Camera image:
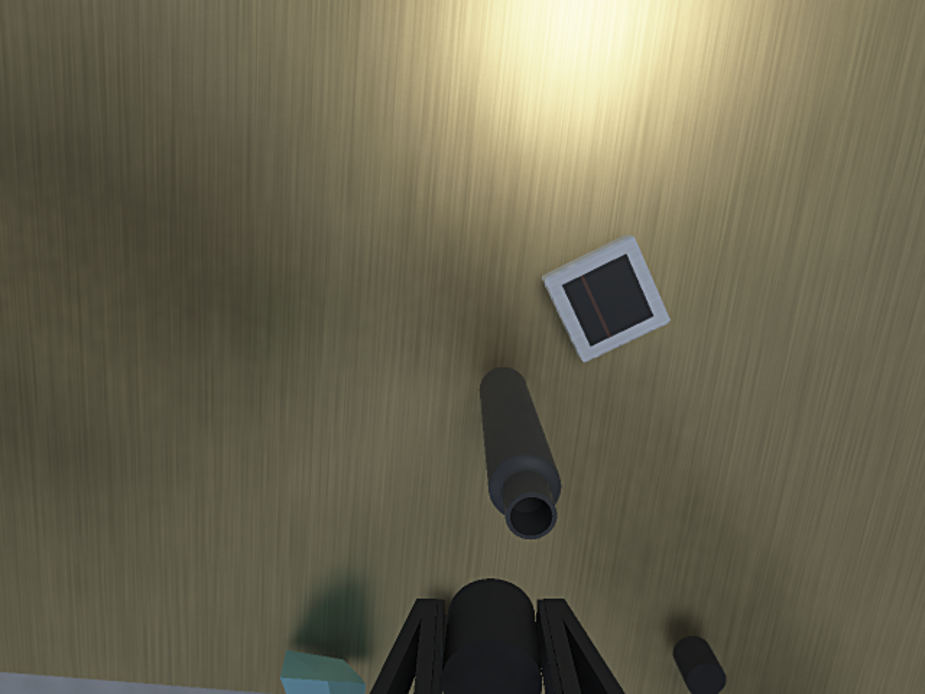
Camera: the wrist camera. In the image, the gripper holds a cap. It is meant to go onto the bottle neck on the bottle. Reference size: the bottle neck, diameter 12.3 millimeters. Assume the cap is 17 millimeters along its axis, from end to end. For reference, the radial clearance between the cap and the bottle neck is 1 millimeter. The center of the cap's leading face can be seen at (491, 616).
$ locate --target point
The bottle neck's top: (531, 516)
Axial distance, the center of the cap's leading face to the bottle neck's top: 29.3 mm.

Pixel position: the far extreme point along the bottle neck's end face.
(534, 539)
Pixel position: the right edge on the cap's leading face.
(534, 611)
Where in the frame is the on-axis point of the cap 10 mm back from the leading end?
(491, 653)
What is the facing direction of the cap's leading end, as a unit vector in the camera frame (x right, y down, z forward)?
[0.04, -0.22, 0.97]
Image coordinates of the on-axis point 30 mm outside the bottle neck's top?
(548, 594)
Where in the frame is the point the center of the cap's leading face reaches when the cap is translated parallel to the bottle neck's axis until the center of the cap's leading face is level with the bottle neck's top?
(485, 536)
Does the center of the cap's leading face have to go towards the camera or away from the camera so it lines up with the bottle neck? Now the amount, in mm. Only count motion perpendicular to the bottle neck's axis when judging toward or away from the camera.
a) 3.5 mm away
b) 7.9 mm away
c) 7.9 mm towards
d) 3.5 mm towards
d
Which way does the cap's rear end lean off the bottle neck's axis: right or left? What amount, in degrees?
3° left
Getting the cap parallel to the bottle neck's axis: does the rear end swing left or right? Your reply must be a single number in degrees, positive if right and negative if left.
3
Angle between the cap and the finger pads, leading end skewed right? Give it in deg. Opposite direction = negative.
3
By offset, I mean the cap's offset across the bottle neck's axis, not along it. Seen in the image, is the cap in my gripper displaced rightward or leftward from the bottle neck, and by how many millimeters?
Leftward, 11.4 mm
